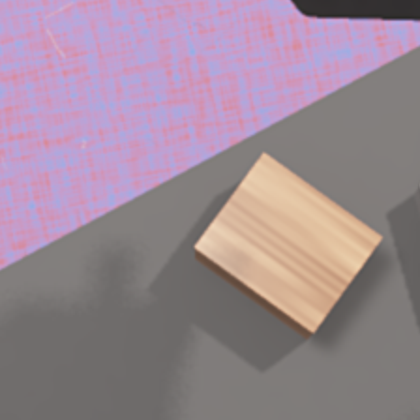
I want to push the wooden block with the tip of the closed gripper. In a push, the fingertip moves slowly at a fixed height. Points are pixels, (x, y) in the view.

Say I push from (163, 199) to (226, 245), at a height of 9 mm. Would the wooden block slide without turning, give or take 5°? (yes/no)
no
